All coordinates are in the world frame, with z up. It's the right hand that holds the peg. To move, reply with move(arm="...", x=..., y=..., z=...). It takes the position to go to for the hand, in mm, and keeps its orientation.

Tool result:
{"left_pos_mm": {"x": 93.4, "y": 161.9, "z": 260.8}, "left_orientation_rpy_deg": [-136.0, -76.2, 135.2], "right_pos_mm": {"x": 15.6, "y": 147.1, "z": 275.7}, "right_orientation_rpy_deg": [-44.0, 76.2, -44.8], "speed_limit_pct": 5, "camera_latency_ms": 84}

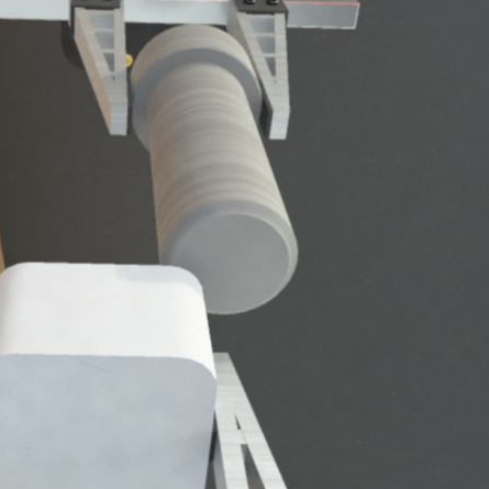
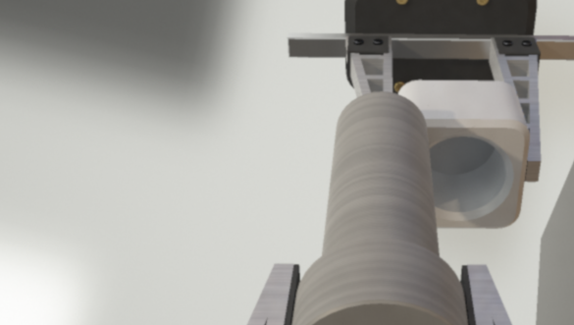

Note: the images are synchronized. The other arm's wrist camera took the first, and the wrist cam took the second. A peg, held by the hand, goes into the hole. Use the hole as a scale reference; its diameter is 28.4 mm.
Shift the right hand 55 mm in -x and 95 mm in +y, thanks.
move(arm="right", x=-39.4, y=242.1, z=275.7)
